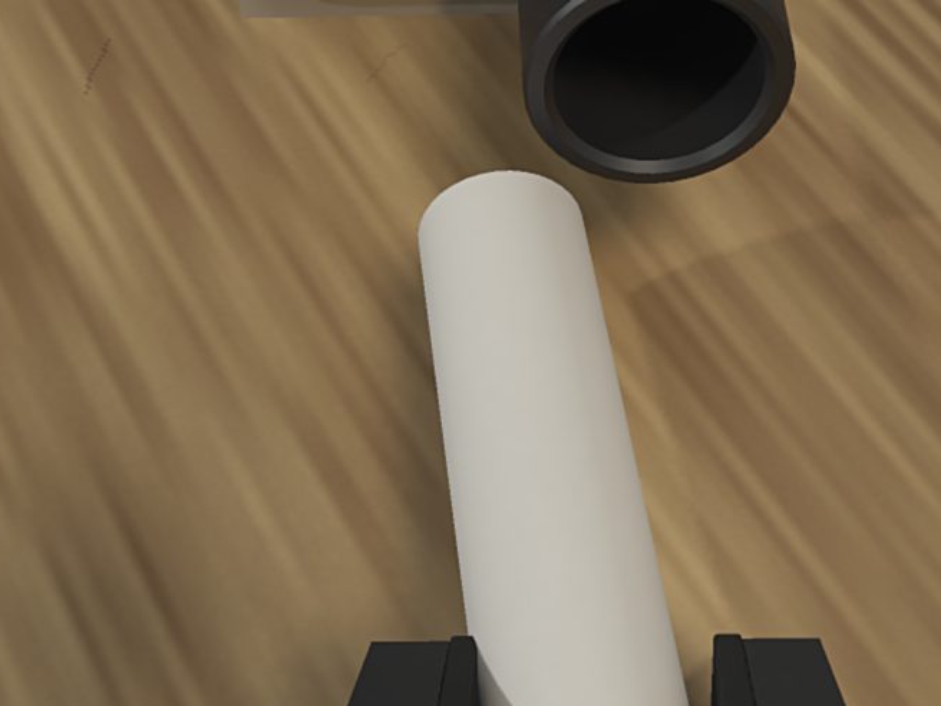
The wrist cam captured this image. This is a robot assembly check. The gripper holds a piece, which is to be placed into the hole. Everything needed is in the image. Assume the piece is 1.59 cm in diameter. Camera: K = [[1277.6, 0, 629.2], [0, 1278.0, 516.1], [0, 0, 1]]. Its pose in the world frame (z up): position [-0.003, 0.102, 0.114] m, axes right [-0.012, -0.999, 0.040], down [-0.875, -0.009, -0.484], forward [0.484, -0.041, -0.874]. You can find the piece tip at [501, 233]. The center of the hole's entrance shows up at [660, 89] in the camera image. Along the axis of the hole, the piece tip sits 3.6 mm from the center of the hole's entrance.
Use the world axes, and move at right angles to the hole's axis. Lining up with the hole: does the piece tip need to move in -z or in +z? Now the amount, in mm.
+z, 14.1 mm

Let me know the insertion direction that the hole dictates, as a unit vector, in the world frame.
[1.00, 0.07, 0.00]

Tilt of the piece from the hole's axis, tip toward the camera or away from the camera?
Away

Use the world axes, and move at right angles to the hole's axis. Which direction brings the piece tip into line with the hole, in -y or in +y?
-y

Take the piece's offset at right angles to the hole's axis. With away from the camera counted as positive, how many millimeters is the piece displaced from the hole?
13.1 mm

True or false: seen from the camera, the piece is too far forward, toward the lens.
False

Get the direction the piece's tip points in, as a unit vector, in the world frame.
[0.99, 0.16, -0.04]

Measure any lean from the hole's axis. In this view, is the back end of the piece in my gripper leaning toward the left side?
No

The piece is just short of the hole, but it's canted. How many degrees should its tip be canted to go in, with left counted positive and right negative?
-6°

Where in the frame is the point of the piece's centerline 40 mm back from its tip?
[563, 595]

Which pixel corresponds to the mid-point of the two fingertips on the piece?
[596, 704]

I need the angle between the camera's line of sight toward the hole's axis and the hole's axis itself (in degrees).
43 degrees

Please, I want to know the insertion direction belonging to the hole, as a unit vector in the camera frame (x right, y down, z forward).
[-0.08, -0.87, 0.48]

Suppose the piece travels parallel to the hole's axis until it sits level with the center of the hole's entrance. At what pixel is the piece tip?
[500, 205]
